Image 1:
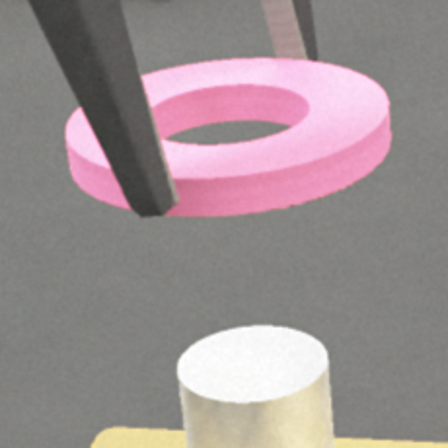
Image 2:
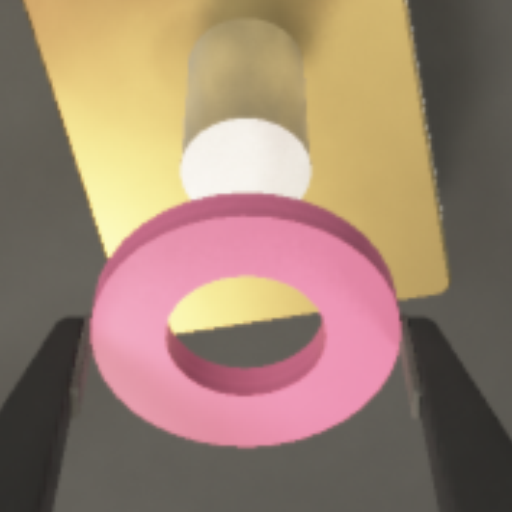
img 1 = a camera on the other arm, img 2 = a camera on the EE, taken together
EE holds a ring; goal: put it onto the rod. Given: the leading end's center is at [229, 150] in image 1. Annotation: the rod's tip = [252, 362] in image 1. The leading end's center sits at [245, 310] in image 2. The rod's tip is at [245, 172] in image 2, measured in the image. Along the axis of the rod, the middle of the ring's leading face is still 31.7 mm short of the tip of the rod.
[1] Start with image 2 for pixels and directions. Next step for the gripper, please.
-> It's lined up and straight, so guide it straight on.
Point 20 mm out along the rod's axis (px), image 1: [239, 232]
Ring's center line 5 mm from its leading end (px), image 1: [226, 115]
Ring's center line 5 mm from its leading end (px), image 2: [245, 337]
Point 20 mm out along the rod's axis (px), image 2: [245, 255]
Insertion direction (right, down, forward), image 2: [0.00, -0.49, 0.87]
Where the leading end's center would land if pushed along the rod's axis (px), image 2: [245, 170]
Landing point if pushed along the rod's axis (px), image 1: [250, 362]
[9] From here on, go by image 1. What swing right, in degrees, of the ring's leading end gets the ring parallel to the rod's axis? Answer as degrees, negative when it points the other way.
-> 0
